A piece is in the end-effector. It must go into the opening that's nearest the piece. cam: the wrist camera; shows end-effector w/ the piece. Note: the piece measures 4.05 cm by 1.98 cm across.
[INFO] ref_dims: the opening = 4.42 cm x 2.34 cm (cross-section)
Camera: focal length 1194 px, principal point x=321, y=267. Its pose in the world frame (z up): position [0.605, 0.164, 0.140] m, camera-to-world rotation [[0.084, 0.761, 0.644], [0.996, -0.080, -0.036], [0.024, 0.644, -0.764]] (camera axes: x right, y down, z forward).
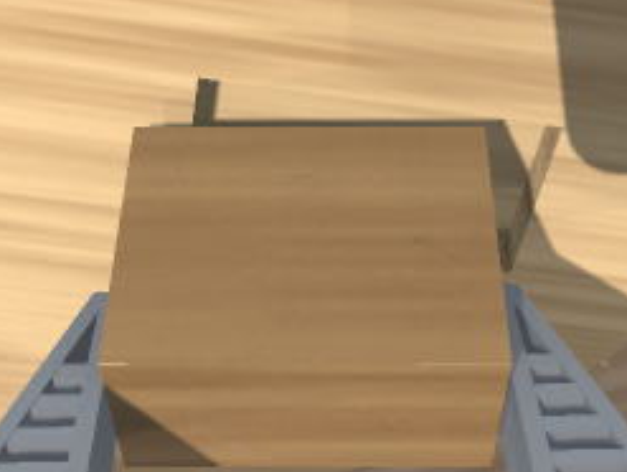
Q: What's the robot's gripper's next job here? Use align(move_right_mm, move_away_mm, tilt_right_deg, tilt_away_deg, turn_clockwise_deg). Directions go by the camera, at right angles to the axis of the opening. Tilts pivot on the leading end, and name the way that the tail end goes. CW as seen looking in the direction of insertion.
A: align(6.8, 1.9, 2, -10, 10)

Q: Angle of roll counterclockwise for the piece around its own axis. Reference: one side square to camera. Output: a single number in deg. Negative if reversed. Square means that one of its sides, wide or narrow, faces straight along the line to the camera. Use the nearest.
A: 1

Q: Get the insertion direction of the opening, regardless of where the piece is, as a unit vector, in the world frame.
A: [0.00, 0.00, -1.00]

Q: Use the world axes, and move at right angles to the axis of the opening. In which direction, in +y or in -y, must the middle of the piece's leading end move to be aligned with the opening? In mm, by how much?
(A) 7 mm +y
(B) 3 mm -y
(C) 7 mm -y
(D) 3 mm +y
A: A

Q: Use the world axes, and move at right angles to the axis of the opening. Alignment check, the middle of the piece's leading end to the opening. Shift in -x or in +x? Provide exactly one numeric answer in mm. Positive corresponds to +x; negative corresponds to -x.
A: 2

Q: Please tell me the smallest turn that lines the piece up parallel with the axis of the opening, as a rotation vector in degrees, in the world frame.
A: [-3, -10, 0]

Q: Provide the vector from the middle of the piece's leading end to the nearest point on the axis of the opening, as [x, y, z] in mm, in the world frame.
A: [2.1, 6.7, 0.0]

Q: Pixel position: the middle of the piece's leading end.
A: x=310, y=185

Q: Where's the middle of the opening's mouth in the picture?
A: x=364, y=182

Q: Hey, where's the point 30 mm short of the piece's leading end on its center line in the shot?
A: x=306, y=390

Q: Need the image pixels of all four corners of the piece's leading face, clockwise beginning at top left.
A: x=133, y=126, x=484, y=126, x=469, y=238, x=153, y=238

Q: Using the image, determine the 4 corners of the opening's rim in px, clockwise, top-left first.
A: x=197, y=77, x=563, y=127, x=510, y=273, x=178, y=233

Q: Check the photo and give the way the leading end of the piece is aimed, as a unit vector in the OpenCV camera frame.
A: [0.01, -0.77, 0.64]

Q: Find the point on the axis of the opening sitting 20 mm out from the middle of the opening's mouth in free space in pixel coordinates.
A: x=374, y=287

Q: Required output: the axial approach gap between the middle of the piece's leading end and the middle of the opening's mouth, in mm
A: 3 mm

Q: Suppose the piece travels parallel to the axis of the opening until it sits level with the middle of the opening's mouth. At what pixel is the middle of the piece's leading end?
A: x=309, y=173
